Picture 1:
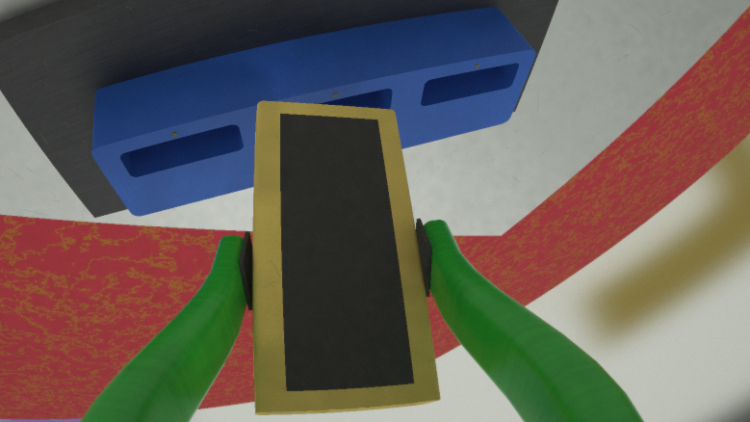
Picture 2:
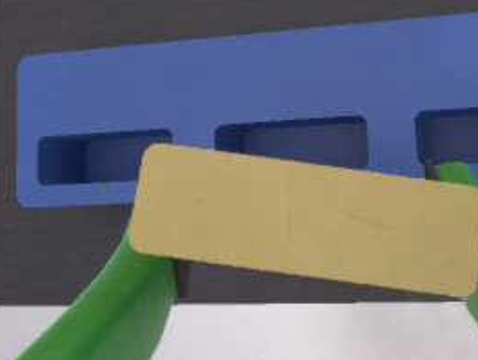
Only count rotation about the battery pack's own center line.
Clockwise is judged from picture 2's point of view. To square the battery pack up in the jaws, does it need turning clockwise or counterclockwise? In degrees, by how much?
counterclockwise, 12.2°
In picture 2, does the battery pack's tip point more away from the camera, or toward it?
away
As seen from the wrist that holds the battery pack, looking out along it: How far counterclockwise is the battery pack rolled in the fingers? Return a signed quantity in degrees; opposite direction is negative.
-12.2
